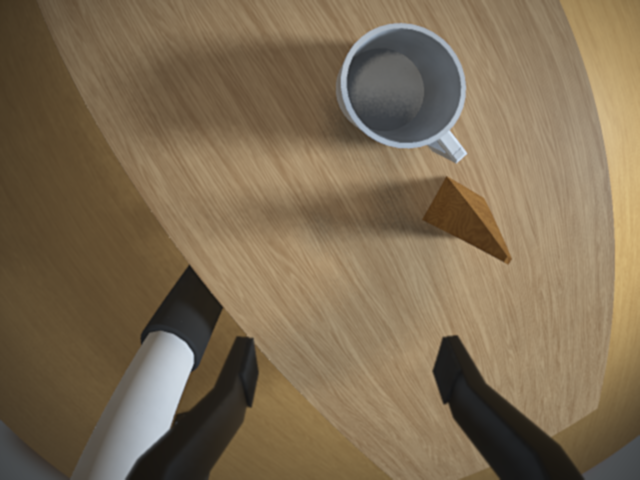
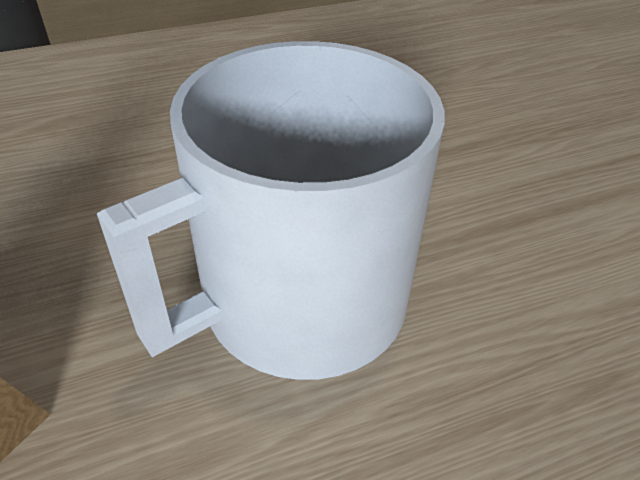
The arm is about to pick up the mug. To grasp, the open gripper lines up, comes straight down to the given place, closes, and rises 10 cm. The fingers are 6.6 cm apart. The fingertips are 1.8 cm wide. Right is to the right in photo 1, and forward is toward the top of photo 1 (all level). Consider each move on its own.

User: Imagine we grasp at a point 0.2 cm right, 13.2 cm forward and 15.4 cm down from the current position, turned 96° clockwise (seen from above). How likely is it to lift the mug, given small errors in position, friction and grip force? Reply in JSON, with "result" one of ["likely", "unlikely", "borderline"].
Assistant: {"result": "unlikely"}

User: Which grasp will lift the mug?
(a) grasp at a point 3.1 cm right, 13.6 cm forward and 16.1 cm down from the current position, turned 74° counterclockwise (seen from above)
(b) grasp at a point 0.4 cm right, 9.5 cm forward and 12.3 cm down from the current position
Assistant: (a)

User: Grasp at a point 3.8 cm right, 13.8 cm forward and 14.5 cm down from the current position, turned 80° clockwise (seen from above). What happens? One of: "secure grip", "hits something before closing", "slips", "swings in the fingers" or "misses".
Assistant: secure grip

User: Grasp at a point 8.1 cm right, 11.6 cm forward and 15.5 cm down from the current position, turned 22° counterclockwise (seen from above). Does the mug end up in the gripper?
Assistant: Yes

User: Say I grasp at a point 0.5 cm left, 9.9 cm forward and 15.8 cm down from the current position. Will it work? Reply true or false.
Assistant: true

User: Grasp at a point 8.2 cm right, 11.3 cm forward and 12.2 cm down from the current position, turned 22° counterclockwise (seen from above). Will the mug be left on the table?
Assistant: Yes.

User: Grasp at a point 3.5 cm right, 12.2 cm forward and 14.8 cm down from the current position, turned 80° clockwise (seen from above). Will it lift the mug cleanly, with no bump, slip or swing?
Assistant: Yes

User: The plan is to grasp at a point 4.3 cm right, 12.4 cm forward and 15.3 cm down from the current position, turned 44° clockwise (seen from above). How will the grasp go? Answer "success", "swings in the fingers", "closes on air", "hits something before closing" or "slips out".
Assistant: success

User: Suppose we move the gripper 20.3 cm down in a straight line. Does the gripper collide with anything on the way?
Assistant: No
